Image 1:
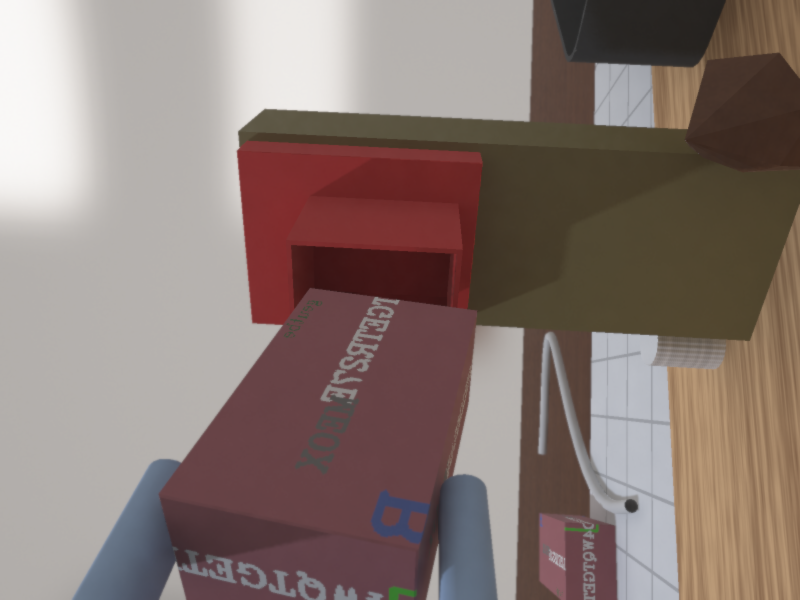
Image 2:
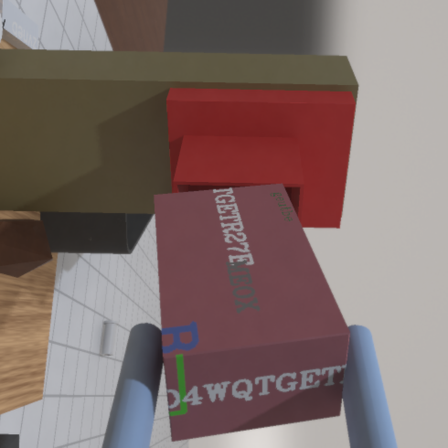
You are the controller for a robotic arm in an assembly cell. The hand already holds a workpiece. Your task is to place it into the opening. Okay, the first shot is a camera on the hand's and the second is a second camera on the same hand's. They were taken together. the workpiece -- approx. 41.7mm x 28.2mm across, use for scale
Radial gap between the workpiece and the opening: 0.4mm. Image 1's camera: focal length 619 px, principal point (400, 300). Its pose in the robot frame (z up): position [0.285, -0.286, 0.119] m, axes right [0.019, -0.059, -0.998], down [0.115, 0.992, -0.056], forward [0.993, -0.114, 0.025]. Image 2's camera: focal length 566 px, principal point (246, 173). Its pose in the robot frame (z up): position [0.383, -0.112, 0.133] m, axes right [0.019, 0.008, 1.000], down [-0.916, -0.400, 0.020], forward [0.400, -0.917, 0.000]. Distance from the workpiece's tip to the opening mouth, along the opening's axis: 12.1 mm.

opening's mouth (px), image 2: (238, 220)
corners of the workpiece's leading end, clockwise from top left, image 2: (153, 194), (282, 182), (279, 252), (160, 265)
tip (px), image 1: (391, 346)
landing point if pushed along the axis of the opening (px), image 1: (394, 322)

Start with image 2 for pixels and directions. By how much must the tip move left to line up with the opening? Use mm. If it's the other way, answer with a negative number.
-6.2

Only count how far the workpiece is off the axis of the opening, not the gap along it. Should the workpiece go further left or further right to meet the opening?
right
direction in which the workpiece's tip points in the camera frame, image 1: [0.23, -0.49, 0.84]

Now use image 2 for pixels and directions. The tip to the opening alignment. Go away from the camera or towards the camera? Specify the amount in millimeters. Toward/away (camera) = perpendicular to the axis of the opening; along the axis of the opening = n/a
away, 6.3 mm

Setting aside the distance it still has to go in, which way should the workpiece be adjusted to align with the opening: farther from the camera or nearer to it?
Farther
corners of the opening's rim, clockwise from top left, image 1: (291, 244), (457, 253), (448, 349), (295, 340)
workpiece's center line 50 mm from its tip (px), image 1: (326, 495)

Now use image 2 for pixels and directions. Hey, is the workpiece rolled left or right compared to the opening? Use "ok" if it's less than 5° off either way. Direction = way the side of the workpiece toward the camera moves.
ok
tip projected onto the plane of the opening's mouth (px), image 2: (221, 204)
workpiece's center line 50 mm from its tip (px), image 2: (245, 332)

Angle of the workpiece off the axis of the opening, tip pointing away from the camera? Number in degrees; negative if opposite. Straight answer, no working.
3
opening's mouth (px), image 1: (372, 299)
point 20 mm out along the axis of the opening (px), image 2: (236, 255)
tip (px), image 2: (220, 224)
